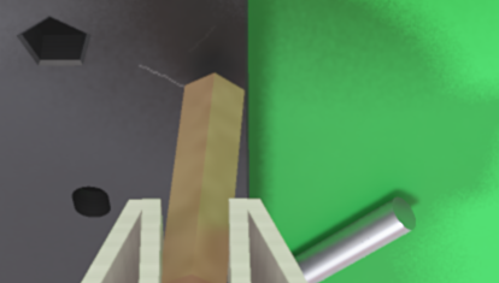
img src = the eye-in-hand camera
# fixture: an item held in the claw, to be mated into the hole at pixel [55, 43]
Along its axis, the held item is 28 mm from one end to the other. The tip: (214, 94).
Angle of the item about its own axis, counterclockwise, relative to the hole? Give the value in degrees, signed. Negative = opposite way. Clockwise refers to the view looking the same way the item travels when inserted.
-2
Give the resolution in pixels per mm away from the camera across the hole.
6.2
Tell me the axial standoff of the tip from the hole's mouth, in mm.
2.4
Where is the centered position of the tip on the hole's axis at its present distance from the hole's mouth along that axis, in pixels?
(54, 59)
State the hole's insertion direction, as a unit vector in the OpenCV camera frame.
[-0.07, -0.84, 0.54]
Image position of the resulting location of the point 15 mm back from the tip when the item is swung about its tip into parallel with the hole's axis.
(216, 194)
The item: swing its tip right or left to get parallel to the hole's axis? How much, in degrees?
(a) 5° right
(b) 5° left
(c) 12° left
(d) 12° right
b
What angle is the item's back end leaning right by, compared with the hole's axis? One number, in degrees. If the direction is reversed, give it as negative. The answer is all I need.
-5
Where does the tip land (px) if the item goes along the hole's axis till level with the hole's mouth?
(214, 79)
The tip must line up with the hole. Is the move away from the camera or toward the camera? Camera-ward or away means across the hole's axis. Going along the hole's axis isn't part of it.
toward
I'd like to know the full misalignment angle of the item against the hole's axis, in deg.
6
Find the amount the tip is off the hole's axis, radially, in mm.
19.1
